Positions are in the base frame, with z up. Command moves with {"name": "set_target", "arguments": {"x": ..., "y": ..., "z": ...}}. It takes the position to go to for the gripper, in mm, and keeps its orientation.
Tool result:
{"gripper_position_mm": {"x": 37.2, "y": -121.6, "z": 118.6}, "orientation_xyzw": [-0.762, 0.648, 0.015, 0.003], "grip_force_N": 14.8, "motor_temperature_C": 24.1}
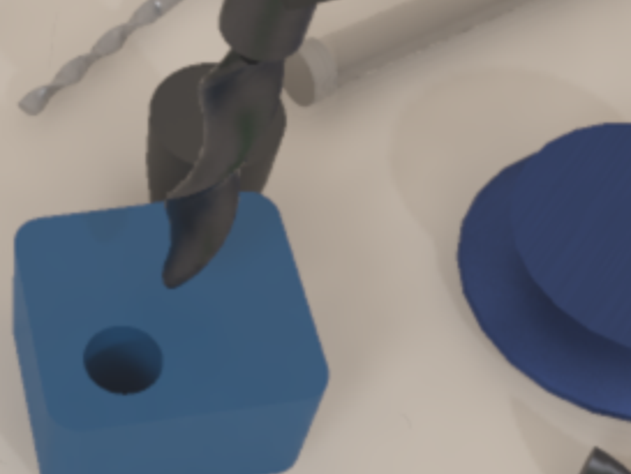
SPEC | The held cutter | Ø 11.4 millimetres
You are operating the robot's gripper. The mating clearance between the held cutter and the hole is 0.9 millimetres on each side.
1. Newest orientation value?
[-0.762, 0.648, 0.015, 0.003]
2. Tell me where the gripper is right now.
{"x": 37.2, "y": -121.6, "z": 118.6}
